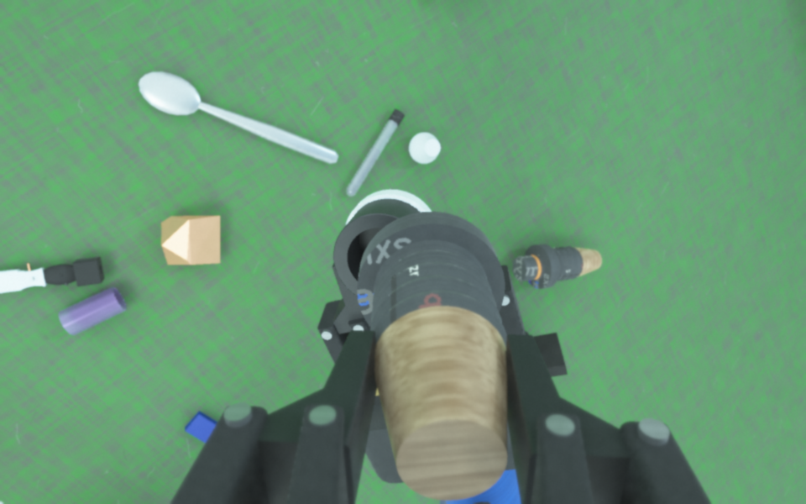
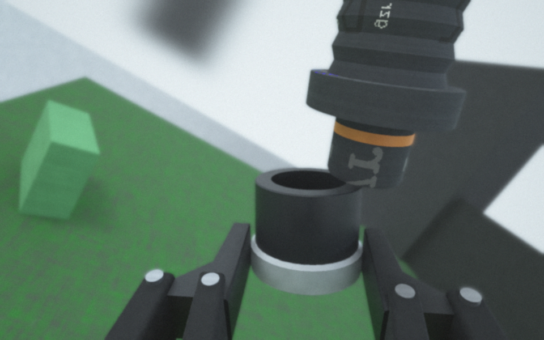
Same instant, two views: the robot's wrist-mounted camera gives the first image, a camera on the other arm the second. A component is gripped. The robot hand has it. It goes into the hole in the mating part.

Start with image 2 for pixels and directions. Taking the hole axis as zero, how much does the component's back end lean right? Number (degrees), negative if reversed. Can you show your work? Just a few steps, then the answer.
Tip at [362, 174]
50 mm back along its center line: [400, 7]
If it were straight, that would be at [375, 9]
The difference has a component of 22.7 px right
At about 3.66 px/mm, that's 22.7 / 3.66 = 6.2 mm
Its back end leans asin(6.2 / 50) = 7° that way, so its tip points left
So: 7
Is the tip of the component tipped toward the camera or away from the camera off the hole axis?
away
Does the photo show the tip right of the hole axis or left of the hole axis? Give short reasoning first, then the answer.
Tip at [362, 174], hole at [308, 179]
Gap along the axis ≈ 2.2 mm
Pushed straight in, it lands at [362, 180]
Its miss has a component of 54.2 px right
Scale that way ≈ 3.06 px/mm
Offset = 54.2 / 3.06 = 17.7 mm
So: right
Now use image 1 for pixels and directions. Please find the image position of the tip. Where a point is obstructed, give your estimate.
[425, 249]
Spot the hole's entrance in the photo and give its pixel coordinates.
[380, 260]
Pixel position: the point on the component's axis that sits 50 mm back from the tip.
[435, 328]
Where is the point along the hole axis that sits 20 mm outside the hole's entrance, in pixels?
[369, 282]
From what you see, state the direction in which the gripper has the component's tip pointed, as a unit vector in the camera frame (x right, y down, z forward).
[-0.01, -0.42, 0.91]
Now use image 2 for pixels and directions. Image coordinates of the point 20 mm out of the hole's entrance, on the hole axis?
[310, 118]
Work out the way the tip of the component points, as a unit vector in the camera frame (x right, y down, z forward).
[-0.11, 0.93, 0.36]
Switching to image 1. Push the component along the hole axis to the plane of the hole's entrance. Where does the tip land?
[426, 247]
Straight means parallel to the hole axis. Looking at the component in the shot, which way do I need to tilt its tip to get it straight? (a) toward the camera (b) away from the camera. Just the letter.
b
